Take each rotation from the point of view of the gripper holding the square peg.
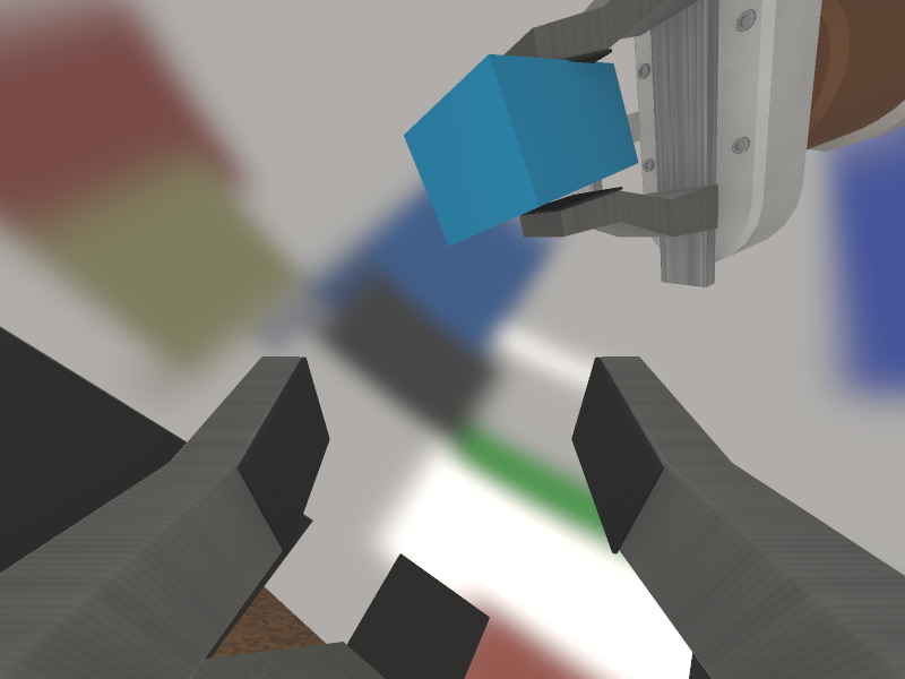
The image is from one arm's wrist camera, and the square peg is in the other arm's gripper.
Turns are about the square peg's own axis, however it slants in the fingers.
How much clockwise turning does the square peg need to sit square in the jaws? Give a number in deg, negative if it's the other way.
-10
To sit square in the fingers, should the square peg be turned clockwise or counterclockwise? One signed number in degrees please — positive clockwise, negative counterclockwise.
-10
